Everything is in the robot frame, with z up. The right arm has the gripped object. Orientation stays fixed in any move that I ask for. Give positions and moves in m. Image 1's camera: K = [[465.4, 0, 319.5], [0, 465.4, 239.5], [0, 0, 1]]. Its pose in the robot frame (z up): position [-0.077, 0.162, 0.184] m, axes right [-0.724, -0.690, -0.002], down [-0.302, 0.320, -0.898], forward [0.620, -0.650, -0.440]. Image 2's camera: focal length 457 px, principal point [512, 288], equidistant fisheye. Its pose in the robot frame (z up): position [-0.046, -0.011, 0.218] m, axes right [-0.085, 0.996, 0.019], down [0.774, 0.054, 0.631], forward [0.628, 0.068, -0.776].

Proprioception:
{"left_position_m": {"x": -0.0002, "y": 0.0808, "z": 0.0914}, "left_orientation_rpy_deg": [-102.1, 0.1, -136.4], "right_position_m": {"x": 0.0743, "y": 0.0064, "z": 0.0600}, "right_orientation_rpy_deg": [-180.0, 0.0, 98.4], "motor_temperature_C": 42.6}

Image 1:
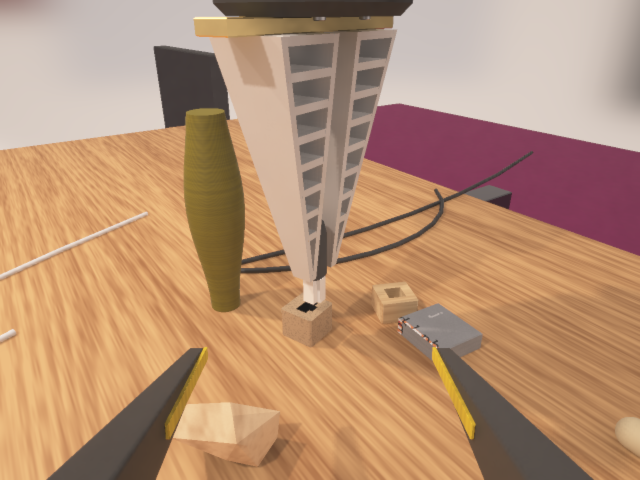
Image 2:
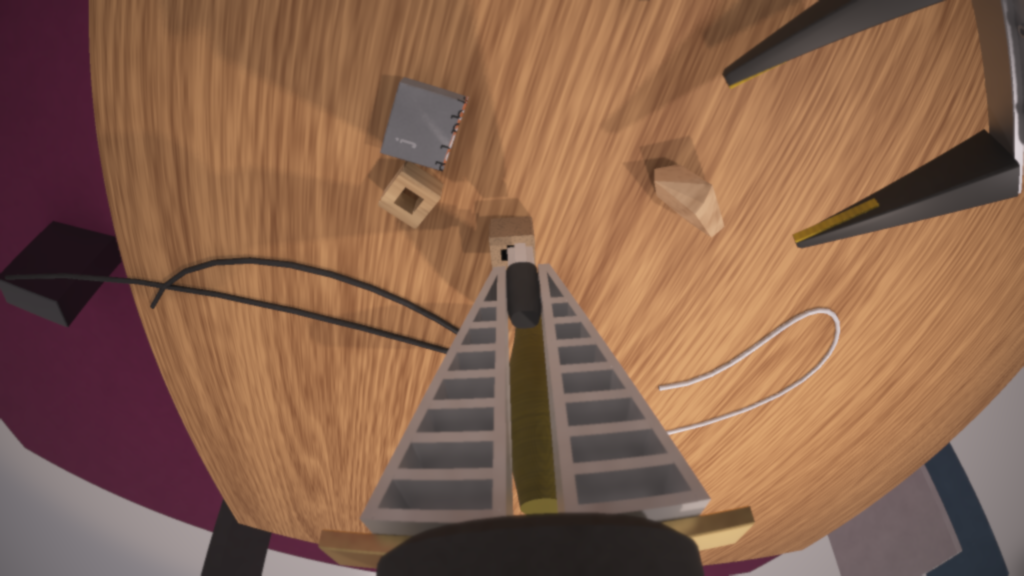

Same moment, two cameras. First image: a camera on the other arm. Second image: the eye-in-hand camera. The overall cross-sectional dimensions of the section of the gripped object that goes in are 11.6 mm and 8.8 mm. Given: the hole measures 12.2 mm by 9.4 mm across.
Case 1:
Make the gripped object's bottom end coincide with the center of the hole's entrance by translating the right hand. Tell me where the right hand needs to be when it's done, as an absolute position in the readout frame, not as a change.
{"x": 0.0830, "y": 0.0039, "z": 0.0495}

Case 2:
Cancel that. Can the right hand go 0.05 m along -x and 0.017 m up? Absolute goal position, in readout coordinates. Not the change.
{"x": 0.0243, "y": 0.0064, "z": 0.0770}
